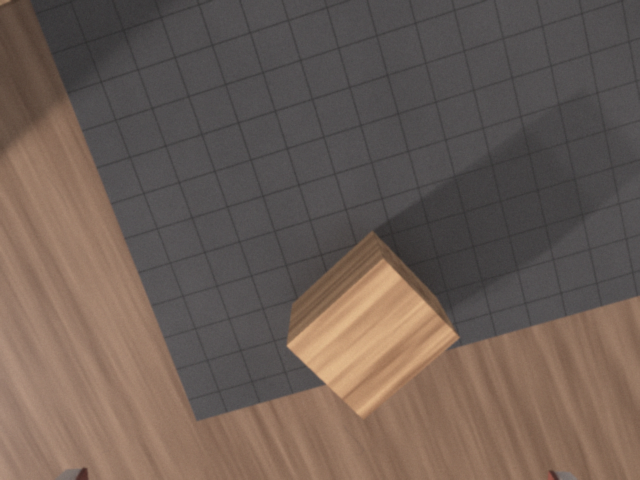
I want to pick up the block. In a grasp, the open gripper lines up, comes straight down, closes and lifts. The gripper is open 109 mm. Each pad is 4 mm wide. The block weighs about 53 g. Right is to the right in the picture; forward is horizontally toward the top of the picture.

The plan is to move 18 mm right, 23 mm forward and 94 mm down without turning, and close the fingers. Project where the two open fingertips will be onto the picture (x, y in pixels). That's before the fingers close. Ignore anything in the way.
[223, 271] and [508, 272]

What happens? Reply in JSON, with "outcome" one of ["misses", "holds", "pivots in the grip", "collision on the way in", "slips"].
{"outcome": "slips"}
